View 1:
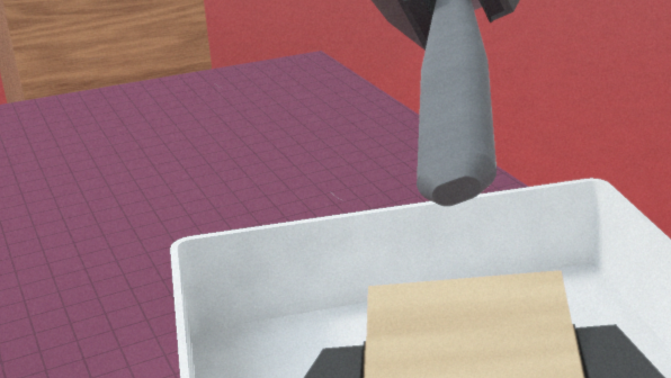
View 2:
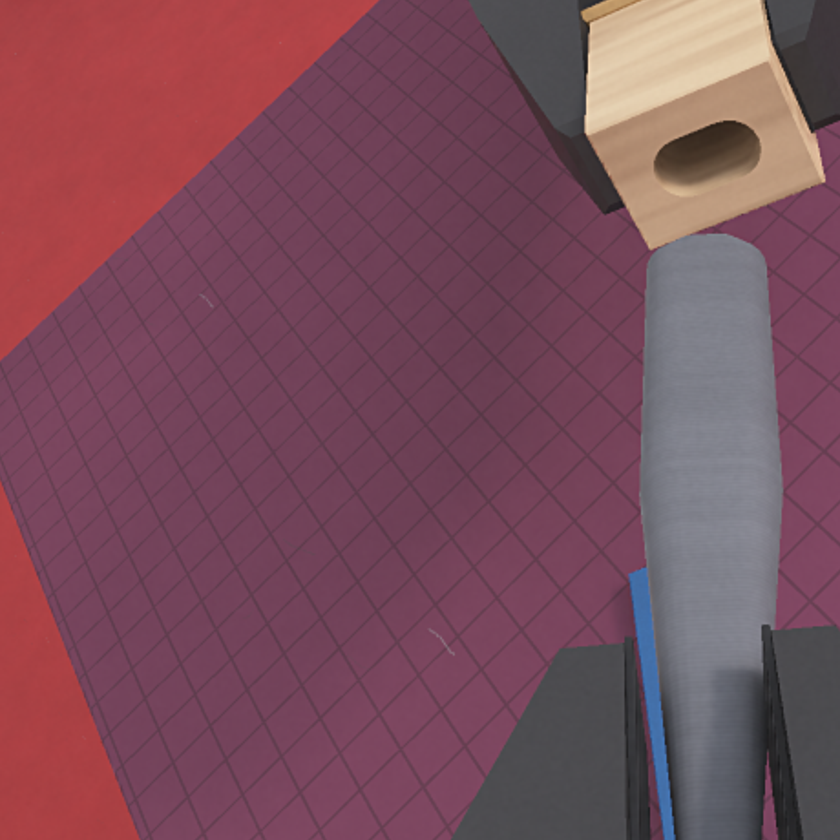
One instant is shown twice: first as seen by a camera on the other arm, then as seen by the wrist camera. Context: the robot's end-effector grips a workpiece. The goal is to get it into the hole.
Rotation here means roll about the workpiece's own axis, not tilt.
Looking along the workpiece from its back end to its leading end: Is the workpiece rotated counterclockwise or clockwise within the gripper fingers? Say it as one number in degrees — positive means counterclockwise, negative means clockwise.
0.1
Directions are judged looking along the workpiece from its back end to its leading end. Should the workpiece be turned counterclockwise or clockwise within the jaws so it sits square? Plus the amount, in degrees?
0.1 deg clockwise
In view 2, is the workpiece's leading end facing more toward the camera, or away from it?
Away
